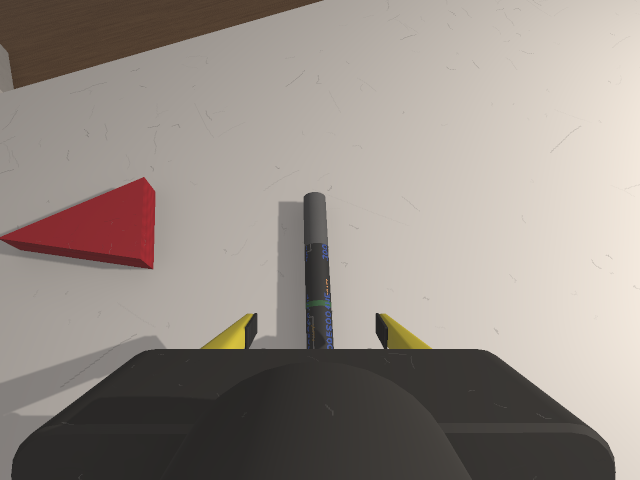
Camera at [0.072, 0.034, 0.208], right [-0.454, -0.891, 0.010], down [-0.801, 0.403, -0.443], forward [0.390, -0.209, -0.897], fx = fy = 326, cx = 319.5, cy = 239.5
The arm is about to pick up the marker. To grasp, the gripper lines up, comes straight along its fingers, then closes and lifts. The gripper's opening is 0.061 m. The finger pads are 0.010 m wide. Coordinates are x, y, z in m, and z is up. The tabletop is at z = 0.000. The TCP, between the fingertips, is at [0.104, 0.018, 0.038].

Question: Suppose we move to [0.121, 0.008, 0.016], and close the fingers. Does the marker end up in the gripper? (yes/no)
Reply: no

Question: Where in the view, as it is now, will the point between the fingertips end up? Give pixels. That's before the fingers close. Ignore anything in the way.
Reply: [318, 297]

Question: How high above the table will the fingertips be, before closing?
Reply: 0.016 m

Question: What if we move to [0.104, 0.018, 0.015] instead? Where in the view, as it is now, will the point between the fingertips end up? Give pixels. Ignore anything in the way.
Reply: [316, 331]

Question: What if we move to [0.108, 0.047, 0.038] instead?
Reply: [262, 342]
